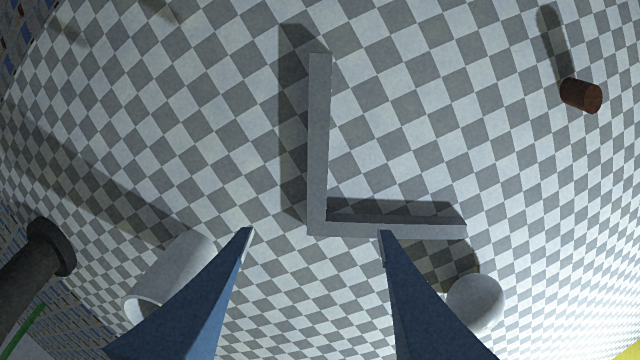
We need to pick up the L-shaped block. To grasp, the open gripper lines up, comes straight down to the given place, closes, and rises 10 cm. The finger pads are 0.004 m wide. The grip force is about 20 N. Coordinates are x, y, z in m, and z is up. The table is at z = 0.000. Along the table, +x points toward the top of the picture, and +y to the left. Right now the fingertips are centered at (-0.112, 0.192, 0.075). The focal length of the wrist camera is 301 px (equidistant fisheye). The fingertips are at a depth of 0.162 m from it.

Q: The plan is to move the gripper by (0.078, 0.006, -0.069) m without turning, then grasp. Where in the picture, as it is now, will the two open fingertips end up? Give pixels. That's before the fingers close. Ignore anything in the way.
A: (261, 72) and (363, 71)

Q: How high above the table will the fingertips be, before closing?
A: 0.006 m

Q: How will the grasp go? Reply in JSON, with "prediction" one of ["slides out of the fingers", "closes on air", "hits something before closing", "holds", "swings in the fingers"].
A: {"prediction": "holds"}
